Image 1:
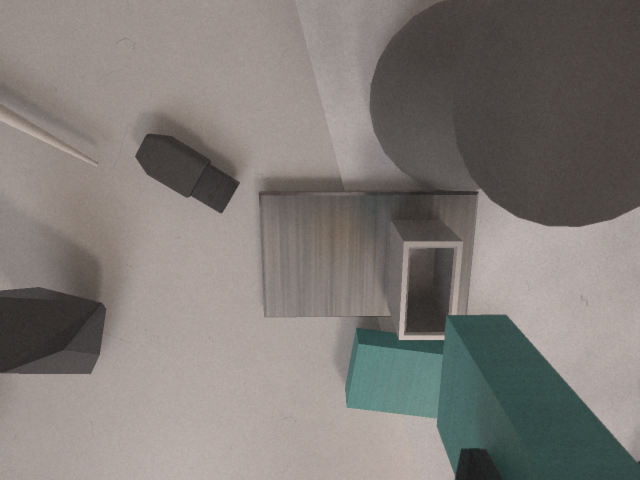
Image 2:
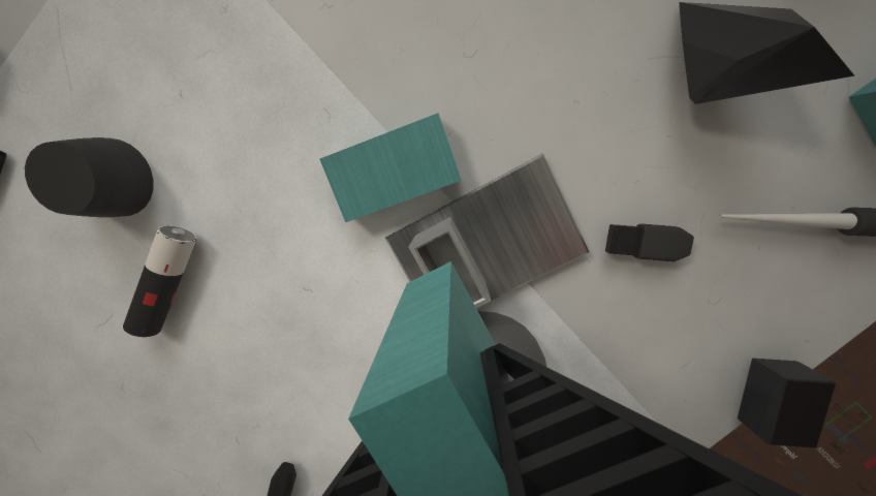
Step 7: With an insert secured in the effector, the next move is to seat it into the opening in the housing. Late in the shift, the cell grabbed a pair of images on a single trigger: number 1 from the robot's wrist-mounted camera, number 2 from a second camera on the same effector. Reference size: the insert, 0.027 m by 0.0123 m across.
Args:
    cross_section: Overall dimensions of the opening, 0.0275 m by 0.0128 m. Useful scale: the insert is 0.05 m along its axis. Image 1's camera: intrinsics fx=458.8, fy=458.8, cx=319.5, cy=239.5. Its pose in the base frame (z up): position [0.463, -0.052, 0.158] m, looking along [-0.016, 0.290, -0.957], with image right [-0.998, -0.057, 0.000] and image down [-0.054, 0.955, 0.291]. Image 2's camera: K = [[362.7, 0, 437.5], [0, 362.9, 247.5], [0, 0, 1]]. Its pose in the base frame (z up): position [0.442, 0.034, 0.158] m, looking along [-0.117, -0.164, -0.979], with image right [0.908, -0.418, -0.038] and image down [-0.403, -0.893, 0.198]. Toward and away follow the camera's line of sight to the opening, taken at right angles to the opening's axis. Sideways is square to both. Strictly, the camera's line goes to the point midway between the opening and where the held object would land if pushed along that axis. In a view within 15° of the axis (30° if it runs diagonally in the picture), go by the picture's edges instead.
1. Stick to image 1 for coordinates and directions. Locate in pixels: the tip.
(470, 372)
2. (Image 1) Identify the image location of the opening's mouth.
(429, 292)
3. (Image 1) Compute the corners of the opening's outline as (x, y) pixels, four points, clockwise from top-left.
(411, 249), (454, 248), (447, 333), (406, 333)
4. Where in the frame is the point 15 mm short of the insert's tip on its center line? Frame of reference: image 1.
(496, 419)
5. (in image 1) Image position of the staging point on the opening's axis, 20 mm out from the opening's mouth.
(447, 323)
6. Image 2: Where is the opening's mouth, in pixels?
(450, 274)
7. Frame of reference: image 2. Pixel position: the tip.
(454, 319)
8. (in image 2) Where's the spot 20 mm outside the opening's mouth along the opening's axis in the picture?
(449, 291)
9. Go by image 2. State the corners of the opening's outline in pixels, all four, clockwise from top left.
(416, 249), (448, 233), (483, 298), (452, 313)
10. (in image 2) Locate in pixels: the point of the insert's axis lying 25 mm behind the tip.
(454, 373)
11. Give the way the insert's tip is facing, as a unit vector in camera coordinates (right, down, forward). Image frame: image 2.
[0.04, -0.20, 0.98]
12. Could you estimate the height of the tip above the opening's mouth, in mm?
42.9
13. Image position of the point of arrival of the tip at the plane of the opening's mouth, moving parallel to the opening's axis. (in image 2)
(453, 273)
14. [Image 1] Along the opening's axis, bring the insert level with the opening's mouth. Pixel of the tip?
(425, 291)
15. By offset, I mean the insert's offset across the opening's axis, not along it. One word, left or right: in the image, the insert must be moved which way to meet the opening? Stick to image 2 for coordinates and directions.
left
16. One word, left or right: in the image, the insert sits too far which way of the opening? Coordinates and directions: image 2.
right
